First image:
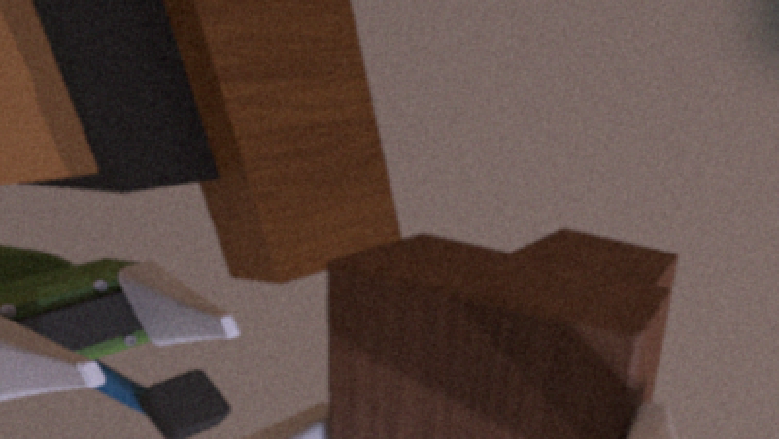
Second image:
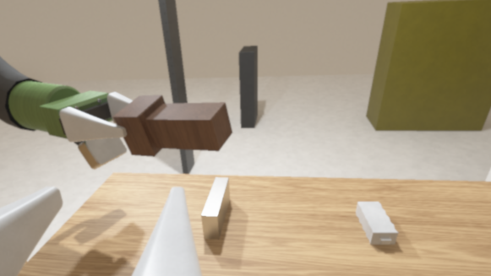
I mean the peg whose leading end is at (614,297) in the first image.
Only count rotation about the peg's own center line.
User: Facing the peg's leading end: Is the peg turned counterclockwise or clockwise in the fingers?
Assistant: Counterclockwise
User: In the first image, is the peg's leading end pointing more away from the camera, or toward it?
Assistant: Away
